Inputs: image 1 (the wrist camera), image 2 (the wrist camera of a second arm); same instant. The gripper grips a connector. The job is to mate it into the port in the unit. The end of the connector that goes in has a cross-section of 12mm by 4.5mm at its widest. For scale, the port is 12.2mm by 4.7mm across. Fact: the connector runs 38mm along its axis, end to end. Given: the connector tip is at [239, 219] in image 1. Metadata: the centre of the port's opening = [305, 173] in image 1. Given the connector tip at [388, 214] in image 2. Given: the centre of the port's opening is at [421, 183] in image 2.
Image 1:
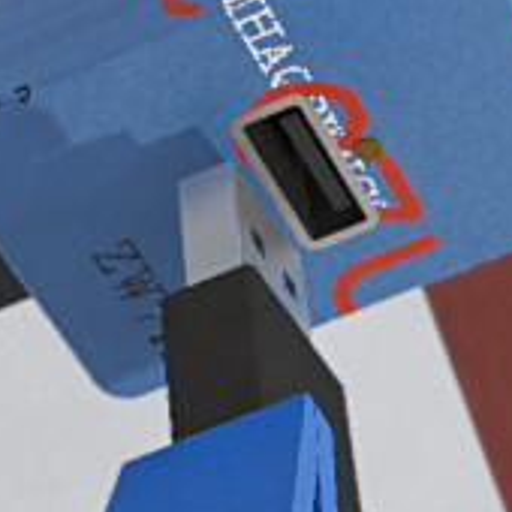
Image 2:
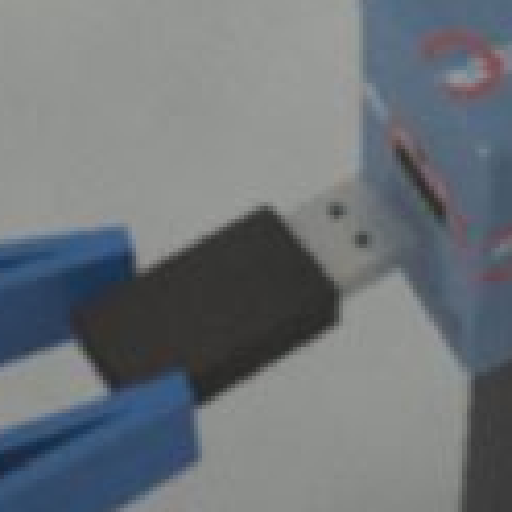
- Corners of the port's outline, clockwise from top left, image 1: [240, 126], [298, 102], [369, 219], [312, 242]
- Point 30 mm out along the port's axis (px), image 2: [185, 280]
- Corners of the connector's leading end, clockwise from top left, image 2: [359, 171], [418, 236], [417, 259], [359, 194]
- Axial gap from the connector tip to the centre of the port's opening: 3.8 mm
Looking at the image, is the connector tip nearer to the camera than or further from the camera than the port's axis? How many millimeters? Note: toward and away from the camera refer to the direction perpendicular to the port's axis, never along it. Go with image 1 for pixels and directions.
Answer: 1.1 mm further
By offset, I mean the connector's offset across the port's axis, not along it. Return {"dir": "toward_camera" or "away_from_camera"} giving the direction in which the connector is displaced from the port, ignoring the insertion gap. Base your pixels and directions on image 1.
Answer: {"dir": "away_from_camera"}
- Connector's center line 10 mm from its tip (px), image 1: [251, 319]
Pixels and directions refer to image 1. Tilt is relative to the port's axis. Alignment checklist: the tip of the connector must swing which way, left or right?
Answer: right
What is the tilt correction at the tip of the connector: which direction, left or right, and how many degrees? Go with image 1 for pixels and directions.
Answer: Right, 4°
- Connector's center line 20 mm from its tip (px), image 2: [247, 295]
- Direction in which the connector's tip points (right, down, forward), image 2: [0.81, -0.41, 0.42]
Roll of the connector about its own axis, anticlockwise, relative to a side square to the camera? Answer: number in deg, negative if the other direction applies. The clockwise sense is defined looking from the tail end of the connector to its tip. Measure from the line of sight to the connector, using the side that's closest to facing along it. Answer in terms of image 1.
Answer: 22
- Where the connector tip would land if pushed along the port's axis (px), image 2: [416, 203]
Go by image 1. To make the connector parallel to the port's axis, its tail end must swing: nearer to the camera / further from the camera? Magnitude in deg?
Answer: 7° nearer
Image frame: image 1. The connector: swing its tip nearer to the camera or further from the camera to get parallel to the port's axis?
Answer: Further
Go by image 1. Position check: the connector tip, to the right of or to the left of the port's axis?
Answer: Left
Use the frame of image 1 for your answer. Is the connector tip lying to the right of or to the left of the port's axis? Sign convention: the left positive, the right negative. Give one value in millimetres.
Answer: 5.0
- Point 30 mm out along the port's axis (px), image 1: [320, 450]
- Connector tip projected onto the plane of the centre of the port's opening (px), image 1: [239, 188]
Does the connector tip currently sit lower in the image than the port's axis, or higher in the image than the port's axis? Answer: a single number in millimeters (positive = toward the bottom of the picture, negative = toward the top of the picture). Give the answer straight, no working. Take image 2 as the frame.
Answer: 1.9
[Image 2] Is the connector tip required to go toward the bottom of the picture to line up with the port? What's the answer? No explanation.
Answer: No
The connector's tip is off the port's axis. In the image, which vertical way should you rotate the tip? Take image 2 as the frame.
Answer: Down
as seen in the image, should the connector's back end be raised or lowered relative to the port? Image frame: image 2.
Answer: it should be raised.
